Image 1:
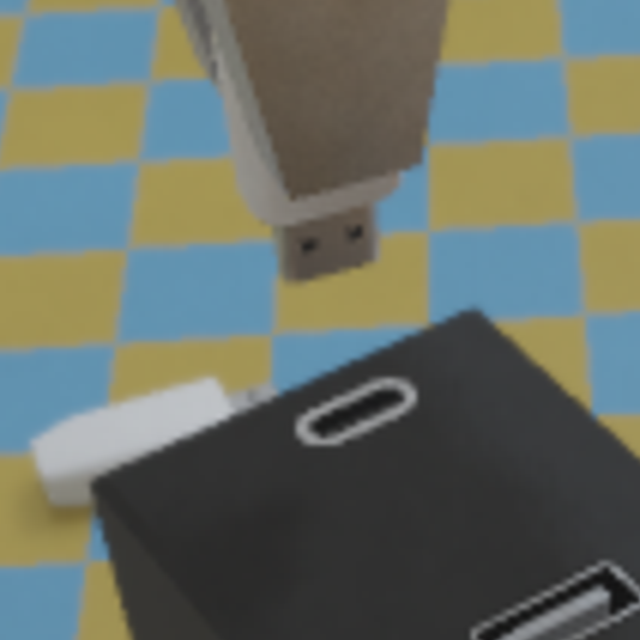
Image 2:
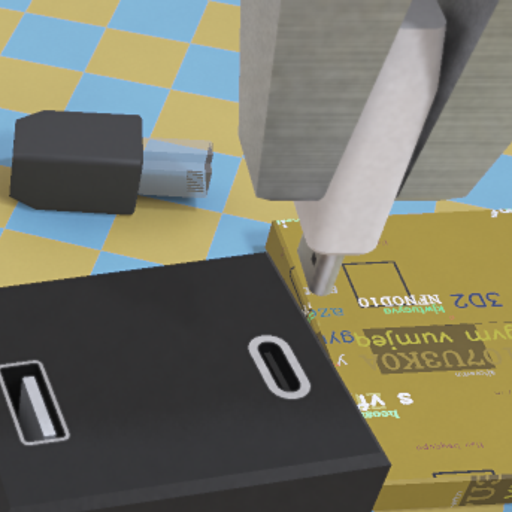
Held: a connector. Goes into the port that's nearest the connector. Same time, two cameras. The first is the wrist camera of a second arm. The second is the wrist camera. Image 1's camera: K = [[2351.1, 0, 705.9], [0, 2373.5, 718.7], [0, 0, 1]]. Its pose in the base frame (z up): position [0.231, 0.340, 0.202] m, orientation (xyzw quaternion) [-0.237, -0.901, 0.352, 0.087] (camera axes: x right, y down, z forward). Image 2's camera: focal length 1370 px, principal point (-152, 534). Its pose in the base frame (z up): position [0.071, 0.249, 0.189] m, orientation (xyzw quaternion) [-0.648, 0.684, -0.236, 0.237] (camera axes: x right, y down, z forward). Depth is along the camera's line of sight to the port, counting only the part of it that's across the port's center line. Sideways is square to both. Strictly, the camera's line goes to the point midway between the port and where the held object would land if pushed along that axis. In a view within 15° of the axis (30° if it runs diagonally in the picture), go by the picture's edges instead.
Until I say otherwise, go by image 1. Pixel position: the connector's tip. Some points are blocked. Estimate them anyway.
(331, 267)

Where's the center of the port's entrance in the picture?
(356, 412)

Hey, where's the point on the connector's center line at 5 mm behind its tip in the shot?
(323, 212)

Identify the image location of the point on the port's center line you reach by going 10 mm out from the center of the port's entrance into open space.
(341, 314)

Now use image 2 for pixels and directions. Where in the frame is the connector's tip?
(313, 271)

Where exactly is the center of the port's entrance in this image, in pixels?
(278, 366)

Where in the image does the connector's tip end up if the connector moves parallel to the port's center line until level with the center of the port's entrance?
(284, 366)

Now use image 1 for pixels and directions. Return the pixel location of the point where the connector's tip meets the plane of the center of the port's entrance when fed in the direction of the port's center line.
(353, 408)

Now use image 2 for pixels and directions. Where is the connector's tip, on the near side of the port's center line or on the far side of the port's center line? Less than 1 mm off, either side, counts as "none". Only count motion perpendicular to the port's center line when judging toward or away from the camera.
none

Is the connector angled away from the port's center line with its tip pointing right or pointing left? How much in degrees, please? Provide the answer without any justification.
left, 1 degree

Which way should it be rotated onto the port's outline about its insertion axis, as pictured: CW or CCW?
CCW

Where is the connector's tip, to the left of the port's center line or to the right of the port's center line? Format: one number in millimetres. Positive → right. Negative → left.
1

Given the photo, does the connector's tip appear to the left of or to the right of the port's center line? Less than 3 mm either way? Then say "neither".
neither

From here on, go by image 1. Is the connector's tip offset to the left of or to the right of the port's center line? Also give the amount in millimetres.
0 mm
